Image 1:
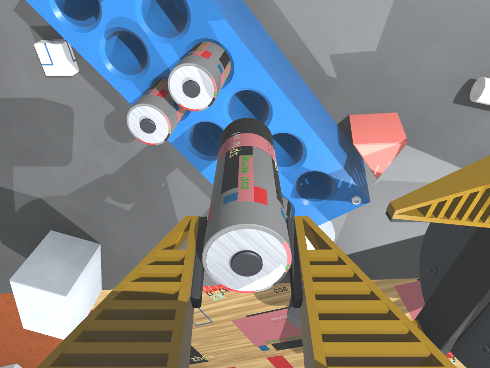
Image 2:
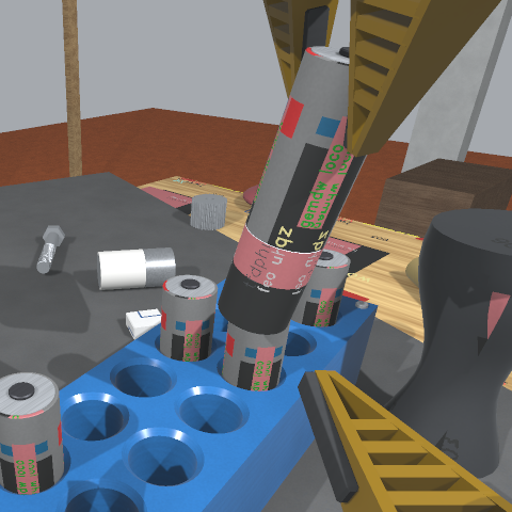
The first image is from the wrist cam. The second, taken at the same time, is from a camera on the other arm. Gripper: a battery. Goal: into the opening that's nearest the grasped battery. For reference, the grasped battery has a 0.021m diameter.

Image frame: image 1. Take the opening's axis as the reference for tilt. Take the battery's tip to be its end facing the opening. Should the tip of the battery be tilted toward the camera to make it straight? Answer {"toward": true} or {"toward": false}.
{"toward": true}
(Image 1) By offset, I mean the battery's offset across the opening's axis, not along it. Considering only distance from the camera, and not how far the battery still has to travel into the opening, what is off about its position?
It is too close to the camera
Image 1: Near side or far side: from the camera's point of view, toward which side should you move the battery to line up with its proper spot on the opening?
Far side
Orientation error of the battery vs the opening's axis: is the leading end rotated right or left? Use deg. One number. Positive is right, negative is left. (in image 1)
-7
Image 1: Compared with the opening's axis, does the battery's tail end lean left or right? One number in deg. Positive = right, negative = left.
7
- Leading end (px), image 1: (246, 142)
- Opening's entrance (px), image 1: (247, 111)
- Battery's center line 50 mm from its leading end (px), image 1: (246, 213)
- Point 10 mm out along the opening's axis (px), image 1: (244, 121)
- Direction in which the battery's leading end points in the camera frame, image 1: [0.00, -0.49, 0.87]
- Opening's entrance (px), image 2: (211, 408)
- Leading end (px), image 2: (252, 313)
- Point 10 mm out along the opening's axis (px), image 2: (214, 385)
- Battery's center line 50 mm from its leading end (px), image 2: (318, 148)
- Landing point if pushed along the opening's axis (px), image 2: (236, 418)
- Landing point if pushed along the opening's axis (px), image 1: (260, 100)
